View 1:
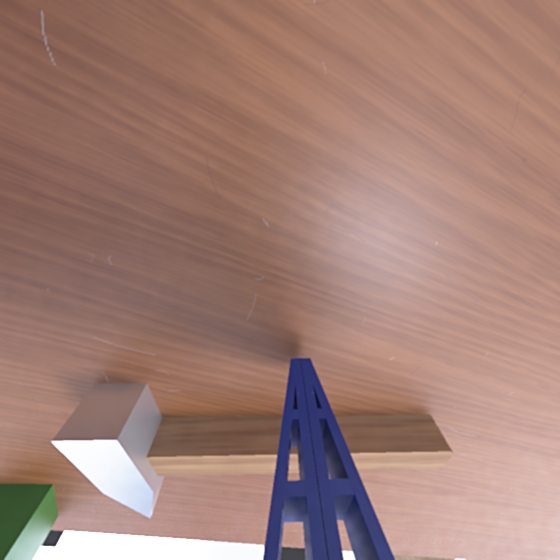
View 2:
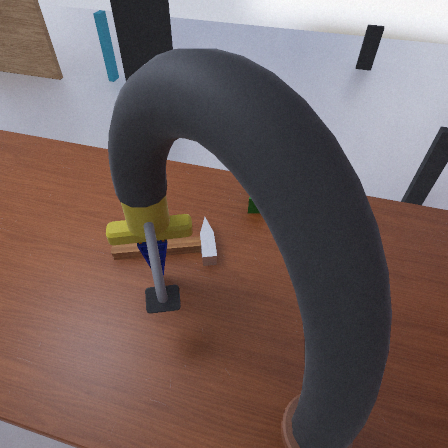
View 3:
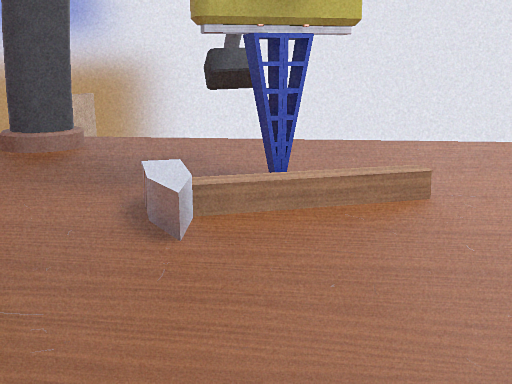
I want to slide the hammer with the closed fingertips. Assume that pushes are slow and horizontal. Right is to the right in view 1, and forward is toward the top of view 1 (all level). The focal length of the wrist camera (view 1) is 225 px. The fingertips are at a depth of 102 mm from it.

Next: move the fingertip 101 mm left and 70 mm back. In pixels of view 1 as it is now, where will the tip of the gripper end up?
[128, 450]

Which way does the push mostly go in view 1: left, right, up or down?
left

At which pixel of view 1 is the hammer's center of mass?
[149, 449]

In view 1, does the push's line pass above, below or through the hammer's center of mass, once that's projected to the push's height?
Through it

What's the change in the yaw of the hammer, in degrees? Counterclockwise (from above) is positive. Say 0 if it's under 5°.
0
